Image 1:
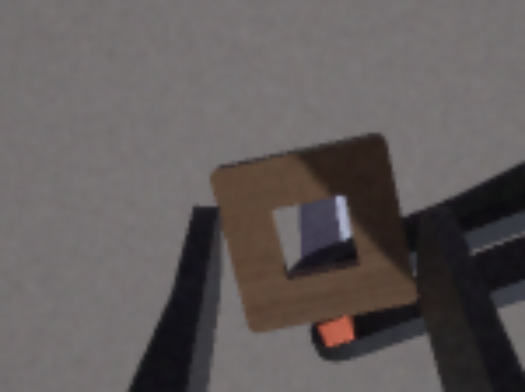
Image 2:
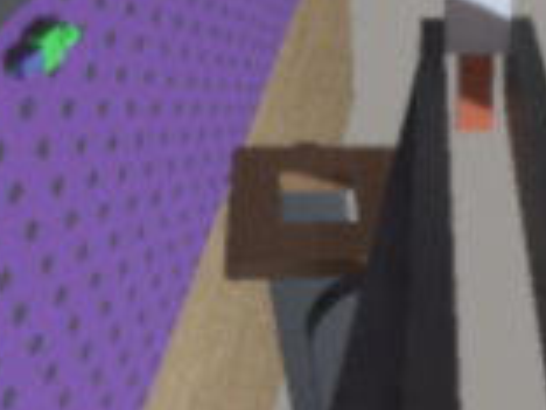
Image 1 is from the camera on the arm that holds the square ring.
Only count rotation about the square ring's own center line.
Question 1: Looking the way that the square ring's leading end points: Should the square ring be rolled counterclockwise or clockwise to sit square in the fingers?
clockwise
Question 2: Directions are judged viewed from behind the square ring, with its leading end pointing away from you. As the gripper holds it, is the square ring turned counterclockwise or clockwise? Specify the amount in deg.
counterclockwise, 14°
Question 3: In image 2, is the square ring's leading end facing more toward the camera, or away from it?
toward
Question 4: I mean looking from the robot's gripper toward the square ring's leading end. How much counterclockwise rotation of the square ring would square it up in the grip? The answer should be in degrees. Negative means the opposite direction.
-14
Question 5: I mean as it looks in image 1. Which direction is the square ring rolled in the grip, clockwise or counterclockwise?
counterclockwise
